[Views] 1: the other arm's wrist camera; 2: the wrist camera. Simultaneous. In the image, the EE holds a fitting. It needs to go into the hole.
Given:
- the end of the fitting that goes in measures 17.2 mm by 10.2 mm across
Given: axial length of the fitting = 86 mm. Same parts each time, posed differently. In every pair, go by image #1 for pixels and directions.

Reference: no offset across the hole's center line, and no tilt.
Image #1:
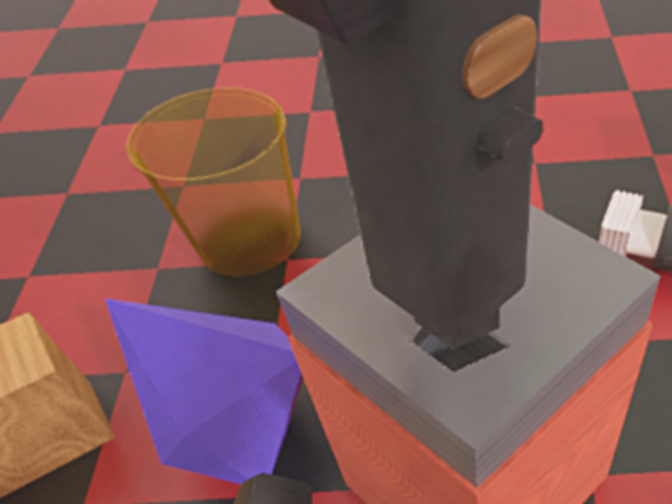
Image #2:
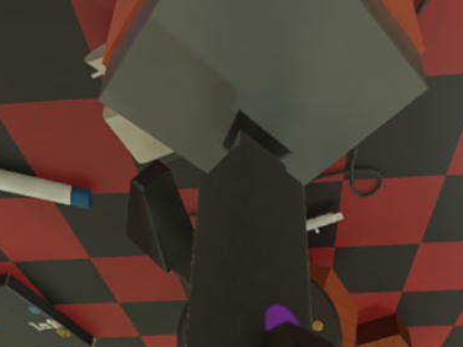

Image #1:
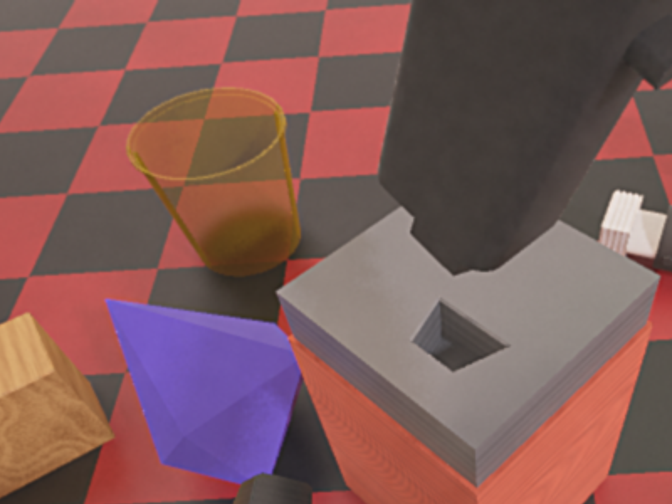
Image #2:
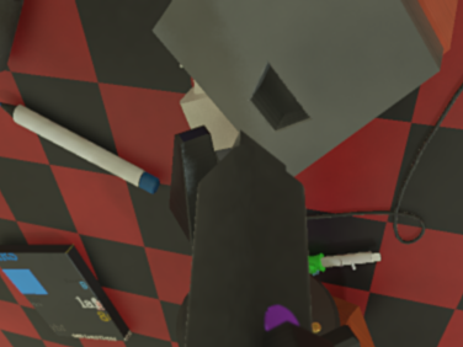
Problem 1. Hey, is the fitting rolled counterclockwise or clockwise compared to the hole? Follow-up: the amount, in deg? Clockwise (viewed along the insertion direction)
1 deg counterclockwise
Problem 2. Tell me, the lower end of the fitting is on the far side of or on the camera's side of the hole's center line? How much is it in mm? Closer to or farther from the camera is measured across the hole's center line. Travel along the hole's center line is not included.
2.5 mm to the camera's side
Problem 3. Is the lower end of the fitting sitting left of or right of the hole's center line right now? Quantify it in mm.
1.2 mm right
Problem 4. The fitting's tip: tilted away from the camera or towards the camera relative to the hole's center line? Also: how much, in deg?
12 deg away
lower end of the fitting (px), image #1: x=451, y=242
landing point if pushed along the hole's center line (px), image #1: x=458, y=346
